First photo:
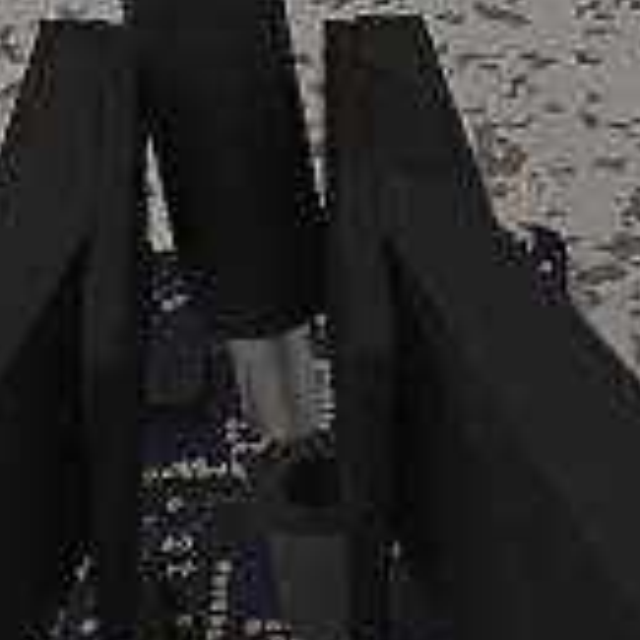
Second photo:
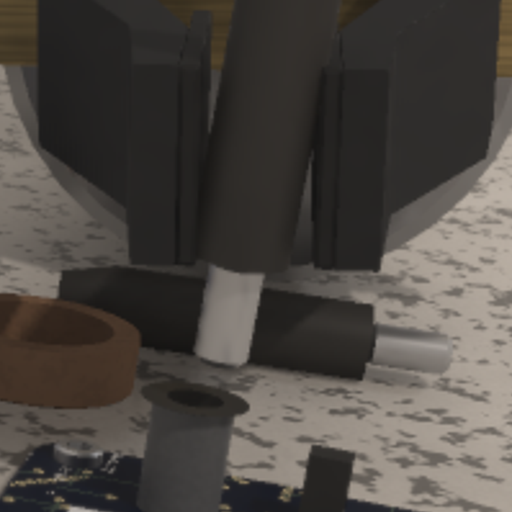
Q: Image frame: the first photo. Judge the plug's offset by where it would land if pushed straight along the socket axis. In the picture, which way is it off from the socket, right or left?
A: left
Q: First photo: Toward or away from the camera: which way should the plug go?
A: Toward the camera
